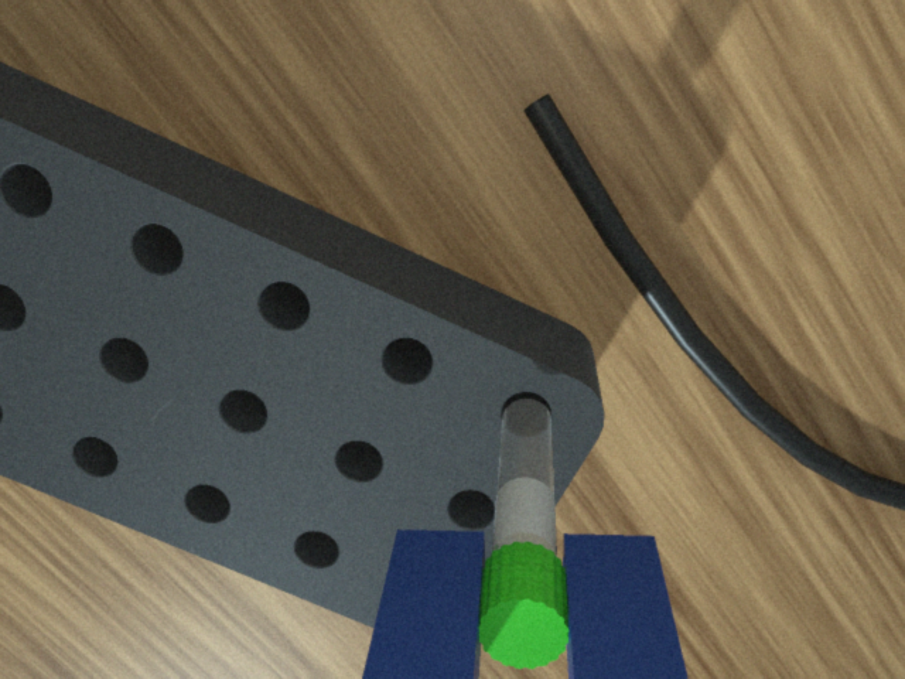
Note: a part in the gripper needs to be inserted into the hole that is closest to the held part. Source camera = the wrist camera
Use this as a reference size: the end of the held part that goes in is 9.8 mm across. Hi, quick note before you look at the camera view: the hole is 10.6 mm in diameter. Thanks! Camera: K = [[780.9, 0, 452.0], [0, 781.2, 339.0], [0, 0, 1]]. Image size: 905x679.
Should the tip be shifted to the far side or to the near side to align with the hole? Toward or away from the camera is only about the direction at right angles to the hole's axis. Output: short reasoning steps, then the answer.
Tip at [526, 417], hole at [526, 414]
Gap along the axis ≈ 6.2 mm
Pushed straight in, it lands at [526, 403]
Its miss has a component of 11.1 px to the near side
Scale that way ≈ 4.16 px/mm
Offset = 11.1 / 4.16 = 2.7 mm
So: far side
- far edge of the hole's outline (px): [526, 436]
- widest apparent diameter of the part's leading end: 44 px
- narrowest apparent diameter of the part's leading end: 38 px
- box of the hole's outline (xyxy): [501, 392, 551, 436]
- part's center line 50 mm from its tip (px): [523, 587]
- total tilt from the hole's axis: 0°
